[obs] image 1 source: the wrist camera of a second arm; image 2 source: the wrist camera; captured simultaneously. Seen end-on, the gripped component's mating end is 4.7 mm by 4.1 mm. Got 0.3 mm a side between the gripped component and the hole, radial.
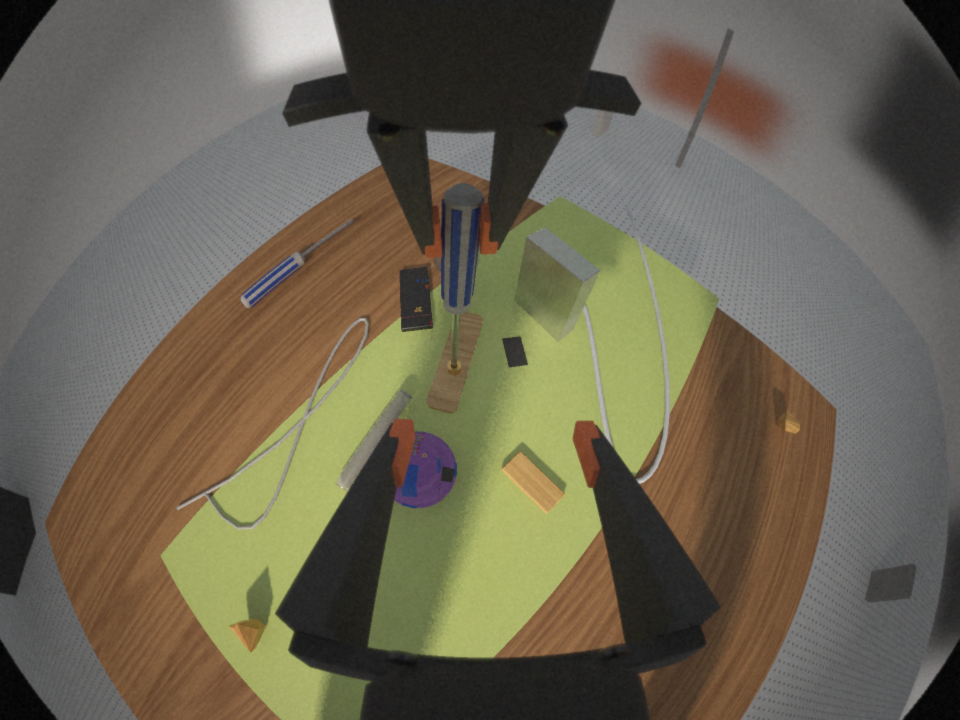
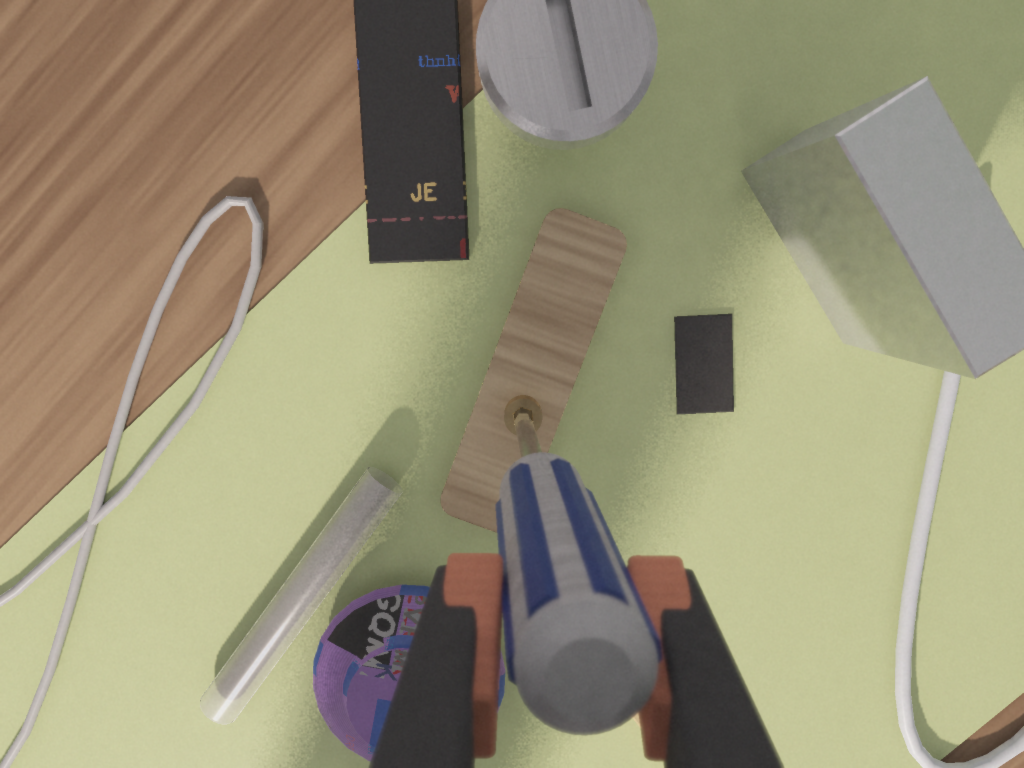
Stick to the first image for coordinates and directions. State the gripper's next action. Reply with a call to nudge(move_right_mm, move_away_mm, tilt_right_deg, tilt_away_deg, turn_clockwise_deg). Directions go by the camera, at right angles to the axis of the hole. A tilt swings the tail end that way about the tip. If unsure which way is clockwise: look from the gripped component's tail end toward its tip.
nudge(0.1, 0.2, -3, 1, 20)
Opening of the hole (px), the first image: (454, 365)
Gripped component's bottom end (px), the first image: (454, 363)
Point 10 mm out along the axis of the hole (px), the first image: (453, 359)
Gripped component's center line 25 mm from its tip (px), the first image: (454, 345)
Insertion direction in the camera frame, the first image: [-0.04, 0.48, 0.88]
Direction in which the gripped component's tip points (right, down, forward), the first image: [-0.09, 0.47, 0.88]
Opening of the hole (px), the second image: (523, 417)
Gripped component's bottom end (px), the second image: (523, 421)
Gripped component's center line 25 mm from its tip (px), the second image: (528, 441)
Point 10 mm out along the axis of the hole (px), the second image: (523, 424)
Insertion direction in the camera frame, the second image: [0.00, -0.14, 0.99]
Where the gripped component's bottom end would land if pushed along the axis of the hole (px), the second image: (522, 418)
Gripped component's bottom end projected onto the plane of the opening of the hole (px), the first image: (454, 365)
